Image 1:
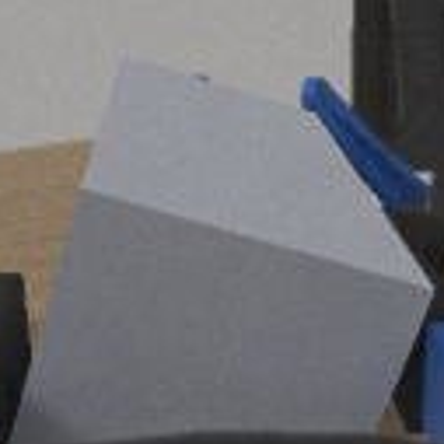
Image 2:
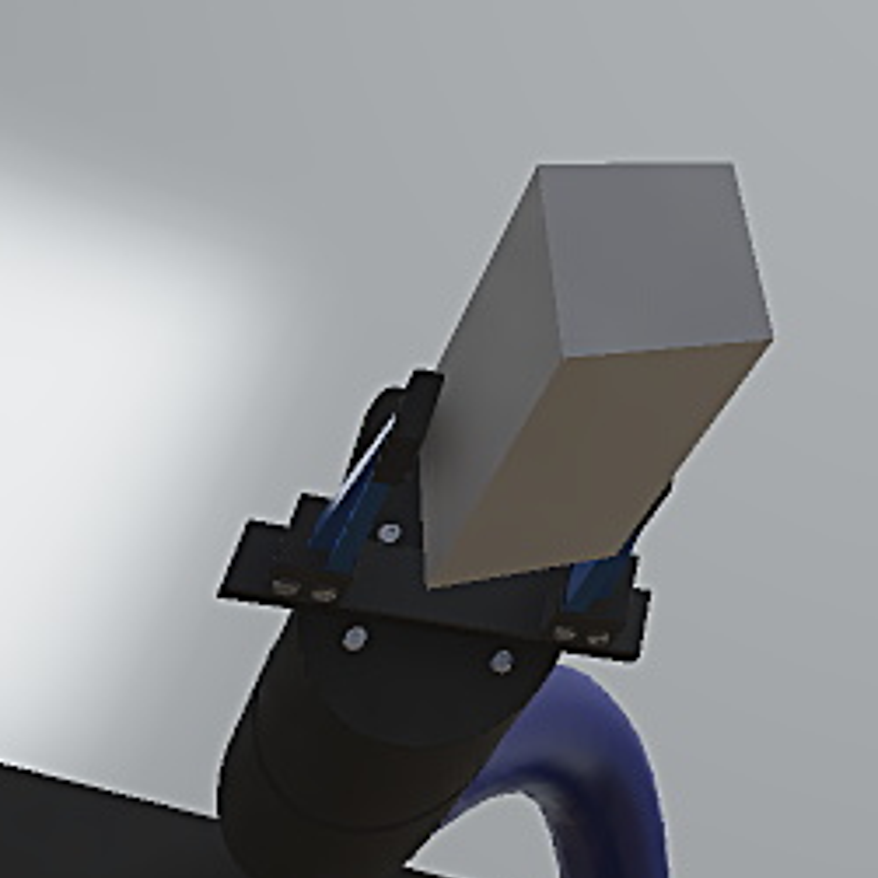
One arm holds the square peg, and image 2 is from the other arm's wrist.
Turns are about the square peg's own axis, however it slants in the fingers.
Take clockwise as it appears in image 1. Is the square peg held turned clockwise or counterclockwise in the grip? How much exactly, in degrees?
20° clockwise
